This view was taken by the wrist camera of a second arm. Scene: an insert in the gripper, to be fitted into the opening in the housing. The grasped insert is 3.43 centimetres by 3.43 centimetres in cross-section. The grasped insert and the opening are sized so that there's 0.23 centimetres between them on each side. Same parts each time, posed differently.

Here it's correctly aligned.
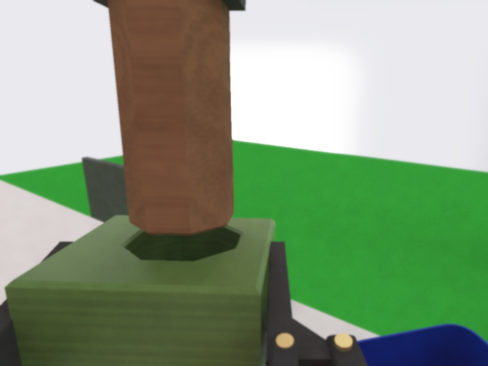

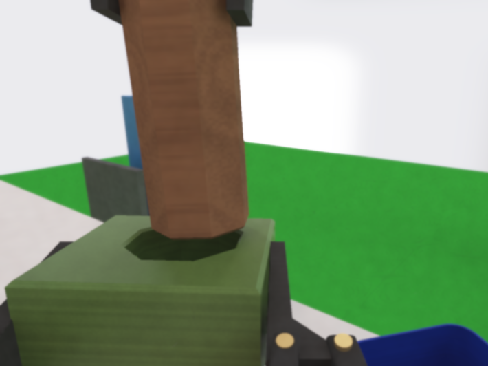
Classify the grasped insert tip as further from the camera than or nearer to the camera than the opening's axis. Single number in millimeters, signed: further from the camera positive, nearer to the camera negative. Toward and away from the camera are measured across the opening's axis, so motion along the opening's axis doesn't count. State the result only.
5.0
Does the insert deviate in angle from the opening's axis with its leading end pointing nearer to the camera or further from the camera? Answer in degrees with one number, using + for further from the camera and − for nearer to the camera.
1
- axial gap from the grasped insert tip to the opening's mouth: 3.5 mm

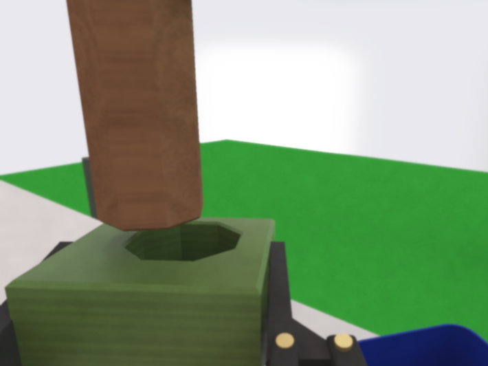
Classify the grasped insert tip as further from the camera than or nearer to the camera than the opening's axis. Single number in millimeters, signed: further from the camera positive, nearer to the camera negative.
3.2
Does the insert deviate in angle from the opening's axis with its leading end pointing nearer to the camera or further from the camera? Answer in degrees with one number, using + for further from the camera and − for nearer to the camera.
2
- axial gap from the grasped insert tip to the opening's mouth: 8.9 mm

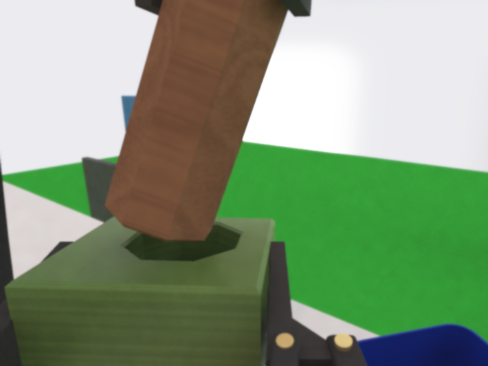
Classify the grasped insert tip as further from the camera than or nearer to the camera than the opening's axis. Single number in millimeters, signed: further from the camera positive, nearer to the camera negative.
-3.0
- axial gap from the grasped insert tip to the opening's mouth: 8.2 mm

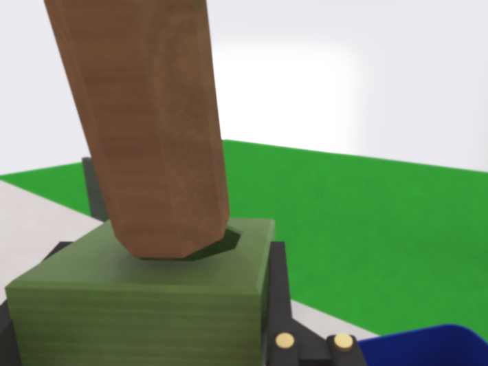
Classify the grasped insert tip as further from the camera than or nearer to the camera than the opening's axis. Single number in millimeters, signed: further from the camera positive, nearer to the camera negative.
-12.7
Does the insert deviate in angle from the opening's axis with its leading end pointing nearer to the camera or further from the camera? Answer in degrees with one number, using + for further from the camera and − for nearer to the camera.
14
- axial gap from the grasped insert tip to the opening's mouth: 8.3 mm

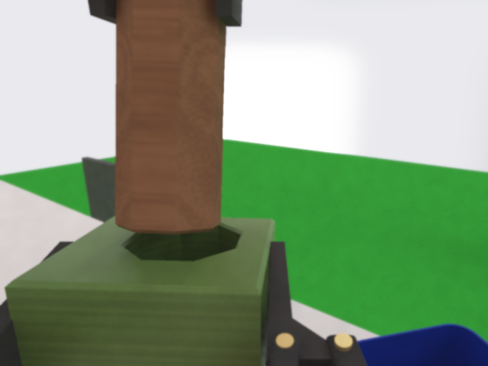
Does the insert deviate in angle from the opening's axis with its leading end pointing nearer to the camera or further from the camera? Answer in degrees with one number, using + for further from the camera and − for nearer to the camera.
-9
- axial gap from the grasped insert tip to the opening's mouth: 4.5 mm

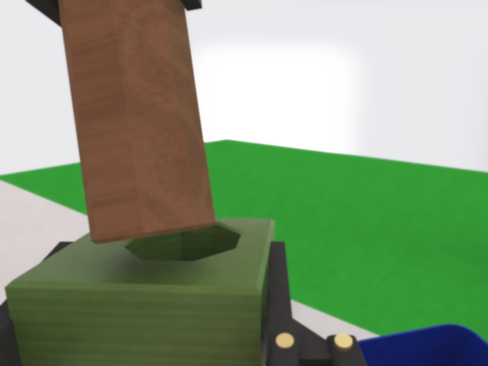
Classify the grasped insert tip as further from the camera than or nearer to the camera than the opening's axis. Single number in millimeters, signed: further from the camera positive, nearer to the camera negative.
-20.2
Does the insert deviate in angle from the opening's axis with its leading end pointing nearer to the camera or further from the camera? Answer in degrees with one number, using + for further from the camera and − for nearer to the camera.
-18
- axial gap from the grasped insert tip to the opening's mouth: 9.1 mm

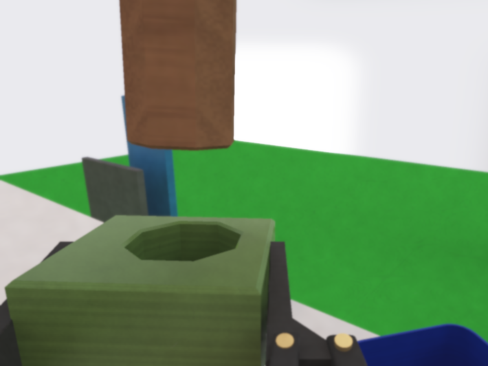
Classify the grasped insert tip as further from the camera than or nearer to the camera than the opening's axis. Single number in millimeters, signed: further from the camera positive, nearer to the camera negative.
2.5
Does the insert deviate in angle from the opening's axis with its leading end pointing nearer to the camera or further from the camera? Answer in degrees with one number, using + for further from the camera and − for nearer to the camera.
1
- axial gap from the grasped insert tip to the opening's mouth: 34.2 mm
